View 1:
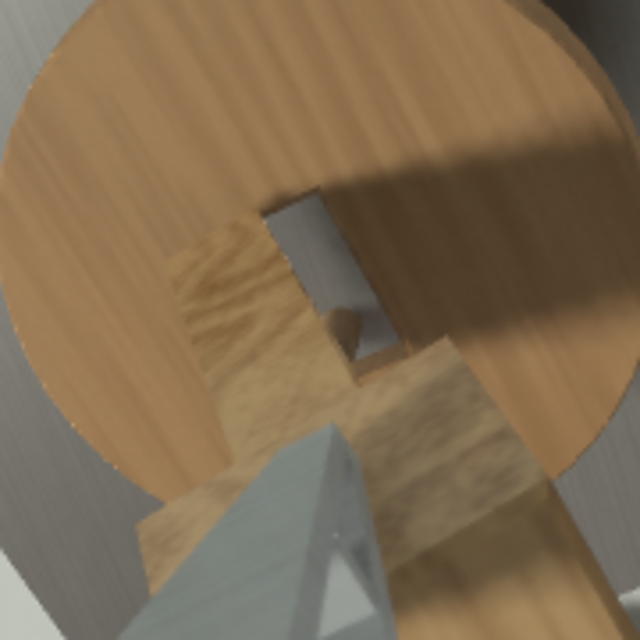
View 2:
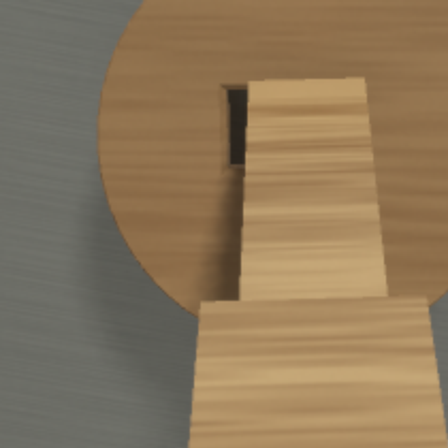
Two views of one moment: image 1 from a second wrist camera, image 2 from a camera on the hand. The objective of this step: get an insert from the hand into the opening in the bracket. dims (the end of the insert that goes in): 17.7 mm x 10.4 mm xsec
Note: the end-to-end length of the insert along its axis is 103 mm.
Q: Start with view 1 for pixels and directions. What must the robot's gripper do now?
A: Tilt the insert's tail end 11 deg left and 15 deg farther from the camera, pivoting on its tip. Move the insert 5.0 mm right. Then guide it straight in.
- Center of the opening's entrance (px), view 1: (310, 304)
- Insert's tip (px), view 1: (256, 309)
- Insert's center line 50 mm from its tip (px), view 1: (332, 472)
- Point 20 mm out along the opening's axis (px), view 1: (284, 400)
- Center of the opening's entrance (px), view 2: (287, 131)
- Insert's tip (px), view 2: (307, 111)
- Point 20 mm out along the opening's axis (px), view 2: (279, 149)
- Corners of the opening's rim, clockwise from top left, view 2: (224, 90), (348, 91), (348, 170), (227, 169)
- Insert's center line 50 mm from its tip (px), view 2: (313, 286)
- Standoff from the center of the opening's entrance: 4.5 mm
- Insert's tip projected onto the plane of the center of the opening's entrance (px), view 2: (309, 108)
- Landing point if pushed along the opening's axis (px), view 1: (262, 289)
